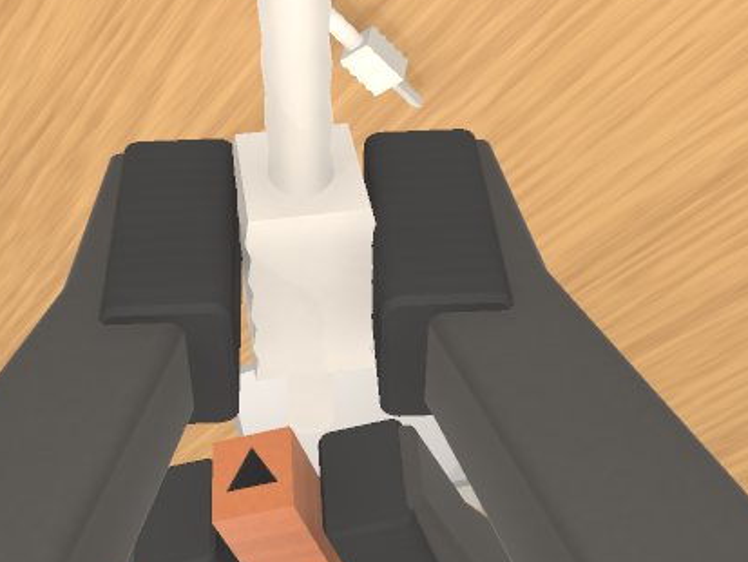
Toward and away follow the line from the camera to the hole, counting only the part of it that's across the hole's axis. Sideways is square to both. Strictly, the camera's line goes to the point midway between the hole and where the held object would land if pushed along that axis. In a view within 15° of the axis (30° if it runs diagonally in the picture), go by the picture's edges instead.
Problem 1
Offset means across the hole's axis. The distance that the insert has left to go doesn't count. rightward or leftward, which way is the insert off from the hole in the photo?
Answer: rightward
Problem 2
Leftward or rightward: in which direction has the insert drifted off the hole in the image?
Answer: Rightward
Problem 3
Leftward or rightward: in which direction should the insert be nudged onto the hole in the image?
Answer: Leftward
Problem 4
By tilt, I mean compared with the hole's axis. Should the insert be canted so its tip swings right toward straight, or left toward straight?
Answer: Right
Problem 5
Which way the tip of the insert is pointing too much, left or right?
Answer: It points too much to the left.
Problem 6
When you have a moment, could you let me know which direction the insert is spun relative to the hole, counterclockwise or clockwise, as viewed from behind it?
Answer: Counterclockwise
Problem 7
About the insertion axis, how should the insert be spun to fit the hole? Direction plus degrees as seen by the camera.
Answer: CW 6°
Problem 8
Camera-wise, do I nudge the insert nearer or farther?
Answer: farther
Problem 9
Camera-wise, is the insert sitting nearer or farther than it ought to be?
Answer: nearer
